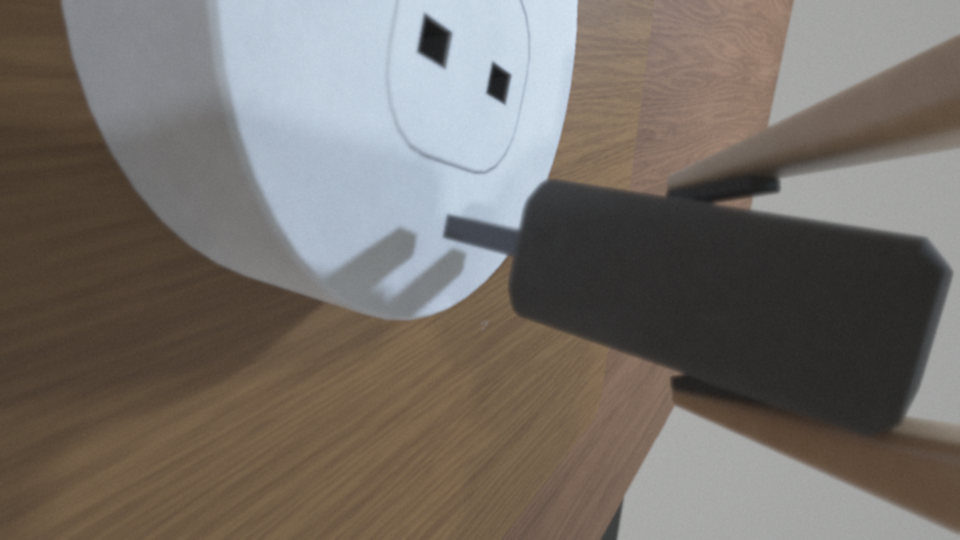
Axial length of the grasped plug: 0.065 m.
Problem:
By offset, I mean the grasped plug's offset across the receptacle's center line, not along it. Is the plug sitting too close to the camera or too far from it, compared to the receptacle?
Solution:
Too far
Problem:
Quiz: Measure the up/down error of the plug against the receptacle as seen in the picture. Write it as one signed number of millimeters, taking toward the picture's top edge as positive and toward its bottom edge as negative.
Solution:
-28.2 mm
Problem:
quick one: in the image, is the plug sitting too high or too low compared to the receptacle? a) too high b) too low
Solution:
b
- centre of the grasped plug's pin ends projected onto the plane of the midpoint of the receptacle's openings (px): (463, 225)
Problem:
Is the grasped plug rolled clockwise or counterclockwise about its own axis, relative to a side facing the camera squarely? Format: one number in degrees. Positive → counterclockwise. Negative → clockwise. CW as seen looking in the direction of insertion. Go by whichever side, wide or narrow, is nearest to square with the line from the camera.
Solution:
4
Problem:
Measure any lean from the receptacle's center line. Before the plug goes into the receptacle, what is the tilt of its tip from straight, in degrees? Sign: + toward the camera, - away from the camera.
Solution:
-11°
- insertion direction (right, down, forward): [-0.86, -0.21, 0.47]
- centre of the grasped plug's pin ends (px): (495, 232)
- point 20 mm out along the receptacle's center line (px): (579, 71)
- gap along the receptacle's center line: 6.9 mm
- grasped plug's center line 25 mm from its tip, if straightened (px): (628, 260)
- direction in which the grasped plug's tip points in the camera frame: [-0.75, -0.23, 0.62]
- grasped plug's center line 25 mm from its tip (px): (617, 261)
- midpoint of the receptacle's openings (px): (470, 64)
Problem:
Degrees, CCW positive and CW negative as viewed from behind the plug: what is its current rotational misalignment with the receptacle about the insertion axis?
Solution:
2°
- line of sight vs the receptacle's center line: 58°
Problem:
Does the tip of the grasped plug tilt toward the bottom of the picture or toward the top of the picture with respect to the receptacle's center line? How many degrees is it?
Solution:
0°
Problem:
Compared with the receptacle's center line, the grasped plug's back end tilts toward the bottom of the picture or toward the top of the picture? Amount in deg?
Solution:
0°
